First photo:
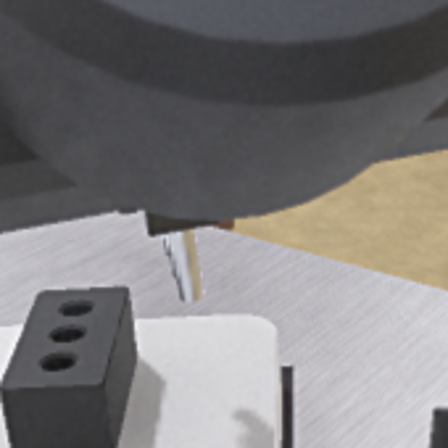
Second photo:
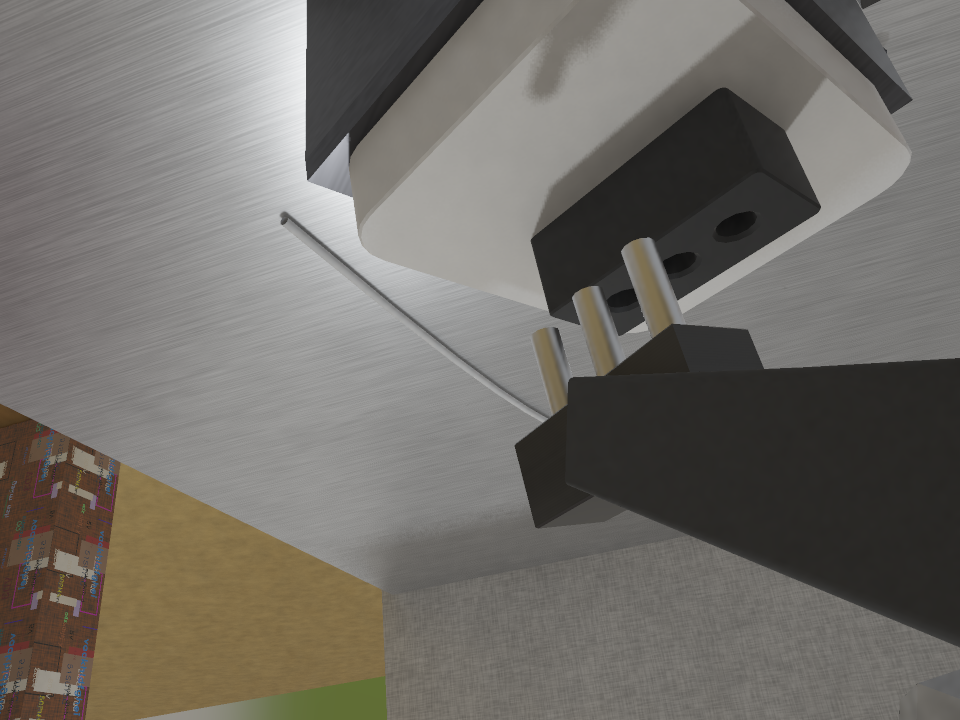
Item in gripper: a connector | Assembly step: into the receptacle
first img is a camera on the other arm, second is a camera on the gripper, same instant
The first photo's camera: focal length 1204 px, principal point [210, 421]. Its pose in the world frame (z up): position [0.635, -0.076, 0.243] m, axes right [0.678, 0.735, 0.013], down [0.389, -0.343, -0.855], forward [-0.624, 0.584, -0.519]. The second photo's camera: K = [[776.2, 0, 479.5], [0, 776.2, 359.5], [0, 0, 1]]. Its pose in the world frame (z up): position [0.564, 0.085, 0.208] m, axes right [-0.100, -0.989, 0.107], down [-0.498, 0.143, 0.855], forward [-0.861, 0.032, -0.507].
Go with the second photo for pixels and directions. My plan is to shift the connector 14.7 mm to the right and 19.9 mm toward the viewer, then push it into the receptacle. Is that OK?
Not yet. That move goes the wrong way. Tilt the connector's back end 3° toward the viewer, pivoting on its leading end. Twist it 12° clockwise, as seen from its back end. Move the connector 14.7 mm to the right and 19.9 mm away from the viewer. Then guide it straight in.
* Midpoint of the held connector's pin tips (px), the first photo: [183, 273]
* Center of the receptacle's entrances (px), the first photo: [67, 333]
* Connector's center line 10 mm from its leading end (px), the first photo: [175, 226]
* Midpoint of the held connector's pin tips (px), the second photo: [587, 294]
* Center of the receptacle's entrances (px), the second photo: [678, 266]
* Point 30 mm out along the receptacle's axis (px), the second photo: [735, 425]
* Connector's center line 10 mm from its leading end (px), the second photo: [607, 354]
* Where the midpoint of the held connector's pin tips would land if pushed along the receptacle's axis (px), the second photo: [570, 235]
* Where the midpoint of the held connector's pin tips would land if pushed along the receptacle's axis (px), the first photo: [188, 321]
